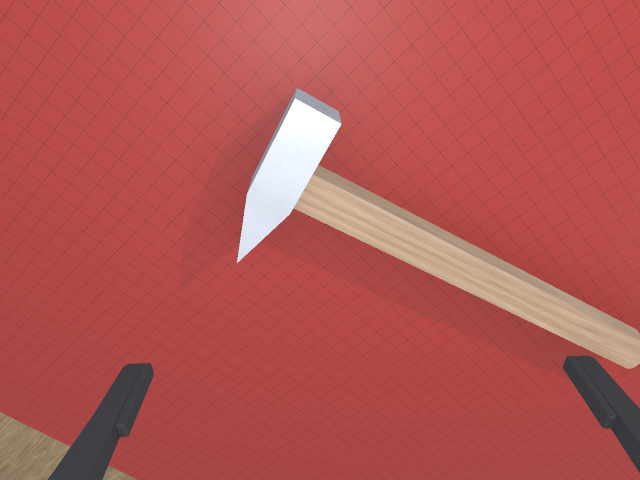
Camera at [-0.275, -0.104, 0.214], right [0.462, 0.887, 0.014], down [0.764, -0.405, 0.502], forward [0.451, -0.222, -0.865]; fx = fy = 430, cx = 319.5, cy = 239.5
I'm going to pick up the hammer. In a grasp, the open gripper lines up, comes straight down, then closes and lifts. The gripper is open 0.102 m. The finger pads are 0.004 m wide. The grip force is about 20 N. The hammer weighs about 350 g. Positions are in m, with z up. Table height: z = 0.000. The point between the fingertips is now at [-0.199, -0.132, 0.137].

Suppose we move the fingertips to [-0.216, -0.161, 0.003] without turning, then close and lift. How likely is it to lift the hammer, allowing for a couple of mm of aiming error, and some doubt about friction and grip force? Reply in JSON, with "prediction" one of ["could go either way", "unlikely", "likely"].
{"prediction": "likely"}

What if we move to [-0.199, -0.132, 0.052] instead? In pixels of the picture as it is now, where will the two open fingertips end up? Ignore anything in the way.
[218, 213] and [461, 210]

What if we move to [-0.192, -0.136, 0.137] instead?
[160, 391] and [554, 384]

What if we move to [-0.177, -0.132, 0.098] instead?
[229, 322] and [520, 317]

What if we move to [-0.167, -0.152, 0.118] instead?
[184, 405] and [492, 400]

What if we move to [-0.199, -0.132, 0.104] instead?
[187, 288] and [510, 282]

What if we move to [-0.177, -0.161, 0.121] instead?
[142, 405] and [462, 399]

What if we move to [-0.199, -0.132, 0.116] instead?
[176, 313] and [527, 307]
